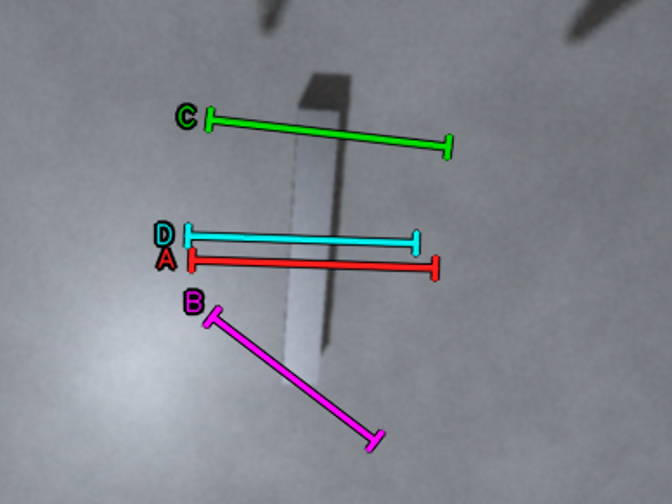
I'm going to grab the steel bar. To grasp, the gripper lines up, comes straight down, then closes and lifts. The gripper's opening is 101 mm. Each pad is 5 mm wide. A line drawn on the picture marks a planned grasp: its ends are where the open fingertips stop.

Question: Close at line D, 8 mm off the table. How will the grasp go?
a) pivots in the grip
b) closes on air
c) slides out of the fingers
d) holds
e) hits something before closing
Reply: d
